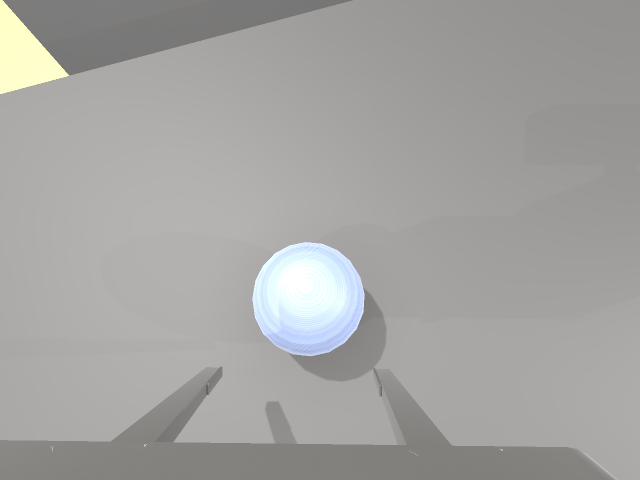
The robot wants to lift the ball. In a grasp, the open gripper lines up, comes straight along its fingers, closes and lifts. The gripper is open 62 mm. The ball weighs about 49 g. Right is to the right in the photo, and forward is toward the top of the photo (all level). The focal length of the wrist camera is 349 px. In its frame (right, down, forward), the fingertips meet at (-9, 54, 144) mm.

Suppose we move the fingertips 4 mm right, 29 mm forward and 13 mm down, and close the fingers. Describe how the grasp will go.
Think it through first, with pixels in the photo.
Open fingertips: (244, 306) and (374, 307)
Their height above the table: 30 mm
Way in: clear.
The fingers overlap it by 22 mm from their tips.
Width at the pads: 51 mm
Once gripped, the pads press on it about 15° from head-on.
Weight: about 49 g
Center of mass: (308, 297)
The pads can hold that.
Answer: It's held firmly, and lifts cleanly.

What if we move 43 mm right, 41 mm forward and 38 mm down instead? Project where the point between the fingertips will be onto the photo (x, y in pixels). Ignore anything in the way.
(382, 291)
